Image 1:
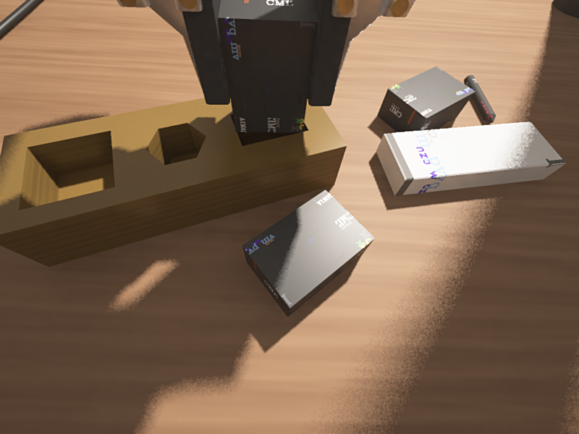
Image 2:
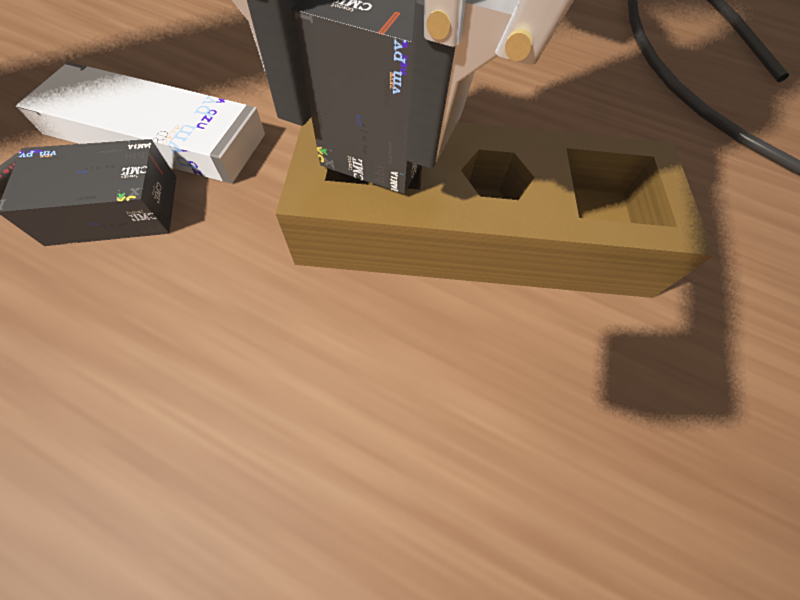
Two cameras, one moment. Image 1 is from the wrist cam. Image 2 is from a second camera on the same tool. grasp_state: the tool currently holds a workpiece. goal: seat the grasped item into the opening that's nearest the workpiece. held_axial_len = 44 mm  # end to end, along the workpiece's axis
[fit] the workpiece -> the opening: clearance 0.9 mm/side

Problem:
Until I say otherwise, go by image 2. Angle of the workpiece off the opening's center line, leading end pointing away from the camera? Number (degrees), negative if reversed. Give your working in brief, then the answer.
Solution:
If it were straight, the workpiece would be seen about 47° from end-on
It's seen about 49° from end-on
Its upper end leans 49 - 47 = 2° further from the camera, so its leading end points nearer to the camera
So: -2

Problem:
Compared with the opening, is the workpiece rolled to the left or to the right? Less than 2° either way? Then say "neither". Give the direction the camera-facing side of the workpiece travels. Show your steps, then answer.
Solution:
Across its leading end, its midline runs from (333, 147) to (415, 173)
Matched to the opening, that would run from (329, 156) to (418, 164)
So it's rolled about 18° to the left
So: left

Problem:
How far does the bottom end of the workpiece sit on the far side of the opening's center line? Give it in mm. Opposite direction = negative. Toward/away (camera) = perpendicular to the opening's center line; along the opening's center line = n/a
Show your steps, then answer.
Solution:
Image 2: leading end at (373, 160), opening at (376, 162)
Image 1: leading end at (269, 117), opening at (269, 122)
Let g be the gap along the axis, d the offset away from image 2's camera, and s the offset to the right in image 2
s ≈ -0.7 mm
In image 2 it looks 0.6 mm out along the axis: 0.73 g + 0.68 d = 0.6
In image 1 it looks 2.3 mm out along the axis: 0.76 g - 0.6 d - 0.27 s = 2.3
Solving: g = 1.9 mm, d = -1.1 mm
So: -1.1

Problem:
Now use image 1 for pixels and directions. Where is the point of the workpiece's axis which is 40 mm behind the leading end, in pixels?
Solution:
(268, 17)

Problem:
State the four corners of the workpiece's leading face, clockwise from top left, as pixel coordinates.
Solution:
(237, 102), (300, 103), (302, 132), (235, 131)

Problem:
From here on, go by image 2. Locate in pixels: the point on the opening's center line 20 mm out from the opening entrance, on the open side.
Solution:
(375, 107)

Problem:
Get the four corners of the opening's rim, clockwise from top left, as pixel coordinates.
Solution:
(334, 136), (423, 144), (420, 189), (324, 180)

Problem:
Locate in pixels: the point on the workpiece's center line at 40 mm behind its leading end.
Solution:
(370, 23)

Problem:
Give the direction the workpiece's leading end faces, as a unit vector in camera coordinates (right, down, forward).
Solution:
[-0.04, 0.47, 0.88]

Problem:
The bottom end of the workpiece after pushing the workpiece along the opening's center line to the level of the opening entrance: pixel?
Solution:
(373, 164)

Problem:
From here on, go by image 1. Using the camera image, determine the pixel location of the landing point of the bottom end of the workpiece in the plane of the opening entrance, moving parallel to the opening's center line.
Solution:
(269, 120)
